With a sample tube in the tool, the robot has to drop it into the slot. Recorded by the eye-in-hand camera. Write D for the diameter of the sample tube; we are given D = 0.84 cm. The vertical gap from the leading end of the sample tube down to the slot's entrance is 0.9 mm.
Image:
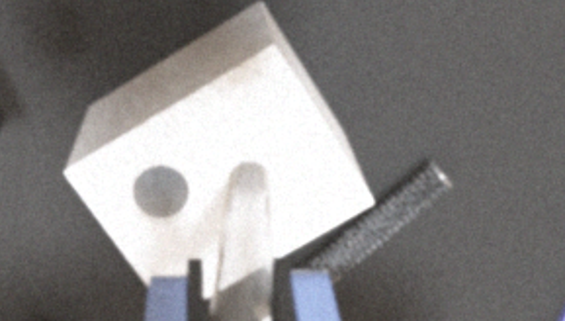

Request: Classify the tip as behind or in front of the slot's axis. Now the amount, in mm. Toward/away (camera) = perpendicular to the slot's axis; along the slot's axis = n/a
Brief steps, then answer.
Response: Tip at (250, 179), slot at (160, 193)
Gap along the axis ≈ 0.9 mm
Pushed straight in, it lands at (249, 177)
Its miss has a component of 15.9 px toward the viewer
Scale that way ≈ 4.92 px/mm
Offset = 15.9 / 4.92 = 3.2 mm
So: 3.2 mm in front
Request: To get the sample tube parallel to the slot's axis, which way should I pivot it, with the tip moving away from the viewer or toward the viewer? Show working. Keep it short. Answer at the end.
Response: If it were straight, the sample tube would be seen about 23° from end-on
It's seen about 19° from end-on
Its back end leans 23 - 19 = 4° toward the viewer, so its tip points away from the viewer
So: Toward
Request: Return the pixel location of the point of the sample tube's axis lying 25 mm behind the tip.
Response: (246, 230)
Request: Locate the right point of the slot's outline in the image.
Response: (190, 193)
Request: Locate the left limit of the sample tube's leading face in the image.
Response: (229, 178)
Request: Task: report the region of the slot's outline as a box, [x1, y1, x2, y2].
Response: [131, 166, 190, 220]
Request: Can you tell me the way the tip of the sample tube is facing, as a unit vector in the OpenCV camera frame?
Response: [0.06, -0.24, 0.97]
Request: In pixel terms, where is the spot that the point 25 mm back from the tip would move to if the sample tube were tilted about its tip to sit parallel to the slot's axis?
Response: (257, 239)
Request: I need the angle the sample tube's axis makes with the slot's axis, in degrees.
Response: 5
